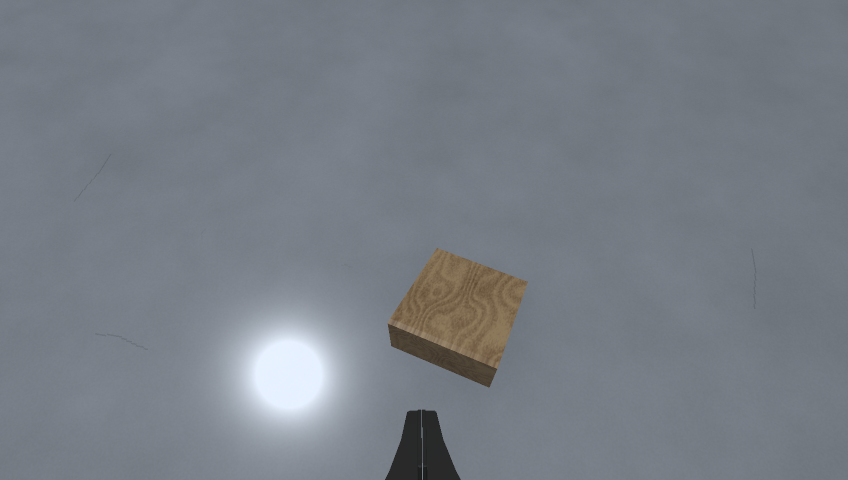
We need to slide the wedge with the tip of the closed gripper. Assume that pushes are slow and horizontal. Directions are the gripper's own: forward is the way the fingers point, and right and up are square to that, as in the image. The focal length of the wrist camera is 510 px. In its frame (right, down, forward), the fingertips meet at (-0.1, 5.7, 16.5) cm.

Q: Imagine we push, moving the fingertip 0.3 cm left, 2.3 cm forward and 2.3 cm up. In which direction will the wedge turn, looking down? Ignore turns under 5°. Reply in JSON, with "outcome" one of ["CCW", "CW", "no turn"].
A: {"outcome": "CW"}
